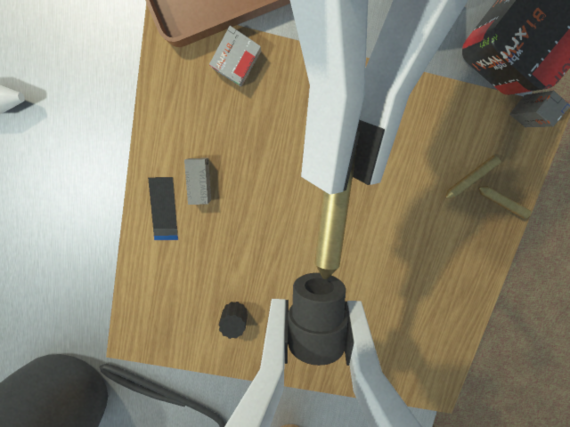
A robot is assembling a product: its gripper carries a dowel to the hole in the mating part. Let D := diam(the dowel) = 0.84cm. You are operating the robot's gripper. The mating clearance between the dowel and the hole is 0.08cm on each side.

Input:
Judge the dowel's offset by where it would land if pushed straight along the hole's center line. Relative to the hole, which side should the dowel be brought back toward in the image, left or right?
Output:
Left

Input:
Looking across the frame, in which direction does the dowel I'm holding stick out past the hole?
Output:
To the right.

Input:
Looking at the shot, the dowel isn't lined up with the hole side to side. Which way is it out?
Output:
Right

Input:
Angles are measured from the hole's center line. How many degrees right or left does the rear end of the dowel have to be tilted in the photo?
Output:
4° left.

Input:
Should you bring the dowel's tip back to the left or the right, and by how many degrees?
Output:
The right, 4°

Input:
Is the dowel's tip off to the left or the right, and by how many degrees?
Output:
The left, 4°

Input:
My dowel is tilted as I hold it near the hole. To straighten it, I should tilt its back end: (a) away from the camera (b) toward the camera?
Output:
b
